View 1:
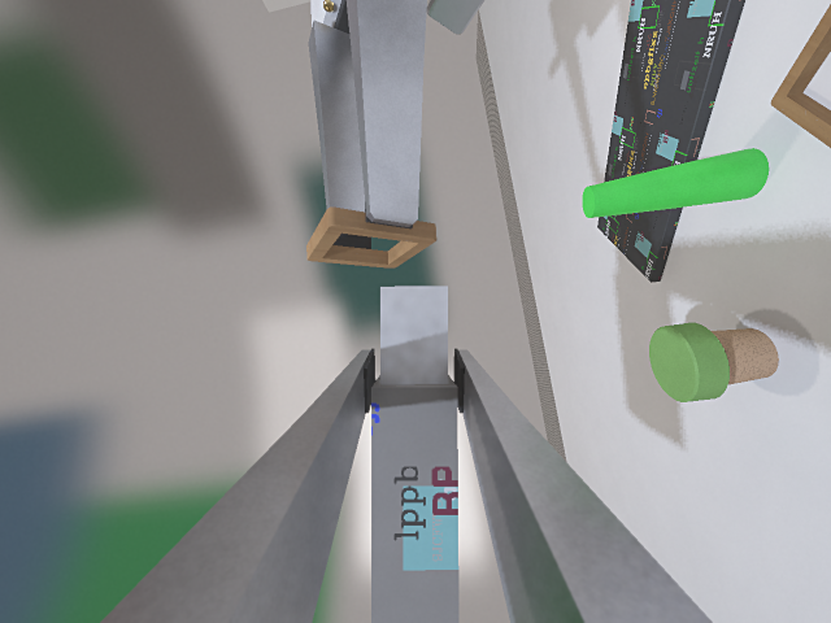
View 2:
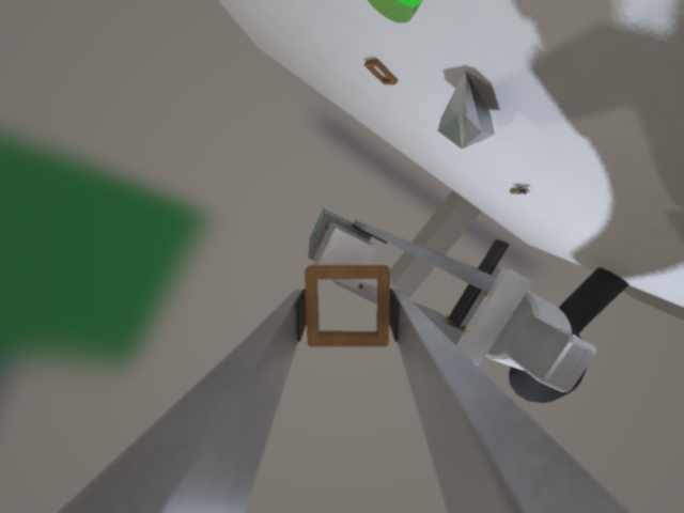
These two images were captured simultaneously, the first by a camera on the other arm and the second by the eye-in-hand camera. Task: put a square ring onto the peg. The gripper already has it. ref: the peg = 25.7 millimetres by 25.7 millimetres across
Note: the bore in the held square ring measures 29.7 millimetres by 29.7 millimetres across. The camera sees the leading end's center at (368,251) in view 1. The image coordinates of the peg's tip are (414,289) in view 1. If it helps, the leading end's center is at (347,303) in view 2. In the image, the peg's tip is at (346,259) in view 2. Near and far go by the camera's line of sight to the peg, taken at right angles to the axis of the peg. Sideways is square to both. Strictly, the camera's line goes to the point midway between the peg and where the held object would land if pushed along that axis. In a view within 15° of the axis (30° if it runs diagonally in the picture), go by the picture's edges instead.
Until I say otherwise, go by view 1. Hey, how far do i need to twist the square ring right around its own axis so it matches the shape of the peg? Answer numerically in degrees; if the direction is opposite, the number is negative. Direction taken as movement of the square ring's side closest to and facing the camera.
-27
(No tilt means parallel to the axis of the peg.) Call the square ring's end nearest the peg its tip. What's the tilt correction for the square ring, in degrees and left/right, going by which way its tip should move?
2° left
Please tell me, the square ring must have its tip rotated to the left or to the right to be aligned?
To the left.
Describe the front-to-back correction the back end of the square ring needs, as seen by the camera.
Leaning toward the camera
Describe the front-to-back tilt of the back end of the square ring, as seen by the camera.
Leaning away from the camera
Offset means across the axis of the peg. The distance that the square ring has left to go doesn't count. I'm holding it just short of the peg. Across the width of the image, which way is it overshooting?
To the left.
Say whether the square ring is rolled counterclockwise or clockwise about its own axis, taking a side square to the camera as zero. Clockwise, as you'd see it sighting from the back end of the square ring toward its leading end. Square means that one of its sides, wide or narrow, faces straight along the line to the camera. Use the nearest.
counterclockwise
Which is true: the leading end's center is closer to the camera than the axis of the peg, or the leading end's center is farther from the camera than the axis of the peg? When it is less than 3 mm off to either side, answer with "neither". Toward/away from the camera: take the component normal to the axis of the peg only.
closer
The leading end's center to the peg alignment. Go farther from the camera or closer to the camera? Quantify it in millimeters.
farther, 6.8 mm
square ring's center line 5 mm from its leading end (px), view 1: (367,239)
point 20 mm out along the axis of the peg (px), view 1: (413,242)
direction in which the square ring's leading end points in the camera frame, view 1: [0.05, 0.99, -0.13]
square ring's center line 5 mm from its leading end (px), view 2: (347,307)
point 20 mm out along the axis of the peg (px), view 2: (351,268)
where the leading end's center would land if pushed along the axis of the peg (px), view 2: (344,294)
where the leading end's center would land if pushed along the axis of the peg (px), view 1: (368,287)
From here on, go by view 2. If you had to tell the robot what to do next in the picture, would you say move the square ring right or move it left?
I'd say move it right.
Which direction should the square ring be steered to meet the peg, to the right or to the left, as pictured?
It should be steered to the right.
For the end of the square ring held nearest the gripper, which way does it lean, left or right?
left
